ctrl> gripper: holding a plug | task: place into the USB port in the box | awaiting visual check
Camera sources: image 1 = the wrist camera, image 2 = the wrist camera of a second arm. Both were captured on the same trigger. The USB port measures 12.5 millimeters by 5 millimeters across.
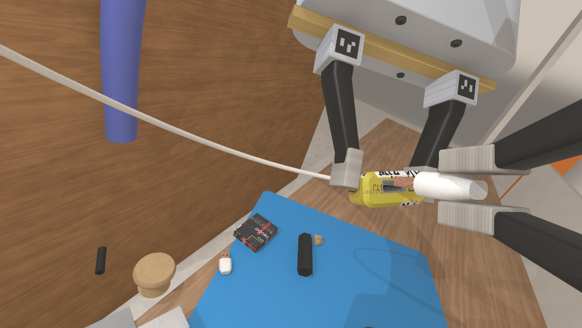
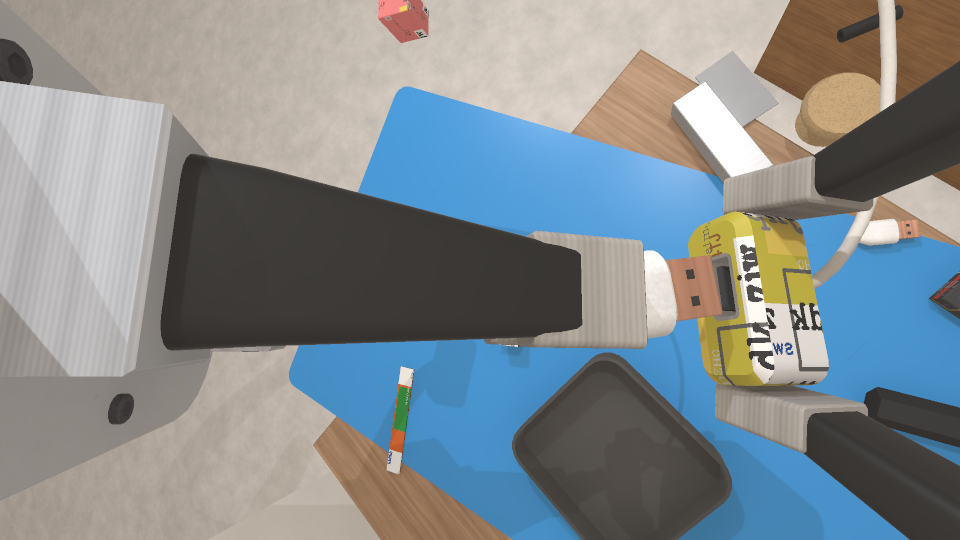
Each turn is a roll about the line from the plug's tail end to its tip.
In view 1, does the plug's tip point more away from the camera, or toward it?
away
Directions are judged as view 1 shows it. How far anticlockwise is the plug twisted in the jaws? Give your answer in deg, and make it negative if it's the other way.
0
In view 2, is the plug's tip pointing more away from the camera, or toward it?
away
